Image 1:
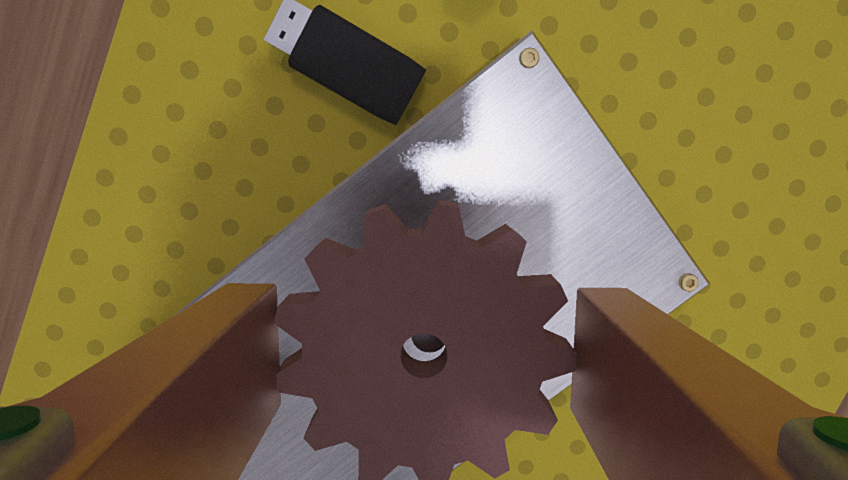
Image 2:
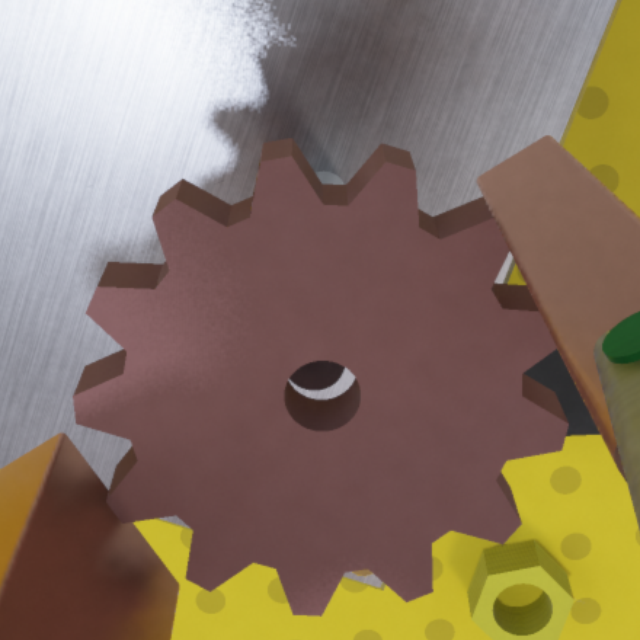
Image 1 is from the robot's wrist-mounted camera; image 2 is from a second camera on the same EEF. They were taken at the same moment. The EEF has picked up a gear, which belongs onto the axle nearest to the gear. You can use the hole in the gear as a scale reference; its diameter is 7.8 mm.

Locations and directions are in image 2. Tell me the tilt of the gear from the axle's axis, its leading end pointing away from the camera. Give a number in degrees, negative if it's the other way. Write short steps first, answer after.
If it were straight, the gear would be seen about 25° from end-on
It's seen about 24° from end-on
Its tail end leans 25 - 24 = 1° towards the camera, so its leading end points away from the camera
Answer: 1

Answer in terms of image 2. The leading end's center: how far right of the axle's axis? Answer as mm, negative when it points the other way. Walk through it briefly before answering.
Leading end at (321, 365), axle at (313, 361)
Gap along the axis ≈ 2.5 mm
Pushed straight on, it lands at (321, 356)
Its miss has a component of 7.6 px right
Scale that way ≈ 9.23 px/mm
Offset = 7.6 / 9.23 = 0.8 mm
Answer: 0.8

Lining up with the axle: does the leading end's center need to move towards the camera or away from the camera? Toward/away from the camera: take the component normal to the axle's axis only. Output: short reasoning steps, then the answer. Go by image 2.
Image 2: leading end at (321, 365), axle at (313, 361)
Image 1: leading end at (424, 340), axle at (429, 334)
Let g be the gap along the axis, d the offset away from image 2's camera, and s the offset to the right in image 2
s ≈ 0.8 mm
In image 2 it looks 0.4 mm out along the axis: 0.41 g + 0.91 d - 0.01 s = 0.4
In image 1 it looks 0.8 mm out along the axis: 0.34 g - 0.7 d - 0.63 s = 0.8
Solving: g = 2.5 mm, d = -0.7 mm
Answer: Away

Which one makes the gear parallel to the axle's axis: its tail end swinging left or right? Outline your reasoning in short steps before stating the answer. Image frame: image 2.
Leading end at (321, 365)
10 mm back along its center line: (322, 407)
If it were straight, that would be at (319, 408)
The difference has a component of 3.2 px right
At about 10.12 px/mm, that's 3.2 / 10.12 = 0.3 mm
Its tail end leans asin(0.3 / 10) = 2° that way, so its leading end points left
Answer: Left
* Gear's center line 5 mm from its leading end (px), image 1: (424, 350)
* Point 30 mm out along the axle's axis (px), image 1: (438, 414)
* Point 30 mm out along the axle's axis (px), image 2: (305, 508)
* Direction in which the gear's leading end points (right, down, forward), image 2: [0.00, -0.24, 0.97]
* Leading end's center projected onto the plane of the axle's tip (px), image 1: (423, 335)
